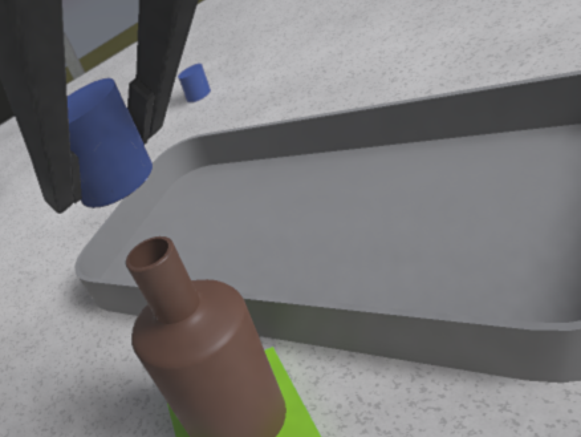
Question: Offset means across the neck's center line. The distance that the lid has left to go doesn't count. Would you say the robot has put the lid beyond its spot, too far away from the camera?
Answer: Yes
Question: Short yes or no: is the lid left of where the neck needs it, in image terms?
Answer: No
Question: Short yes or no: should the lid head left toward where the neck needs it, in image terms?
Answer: Yes
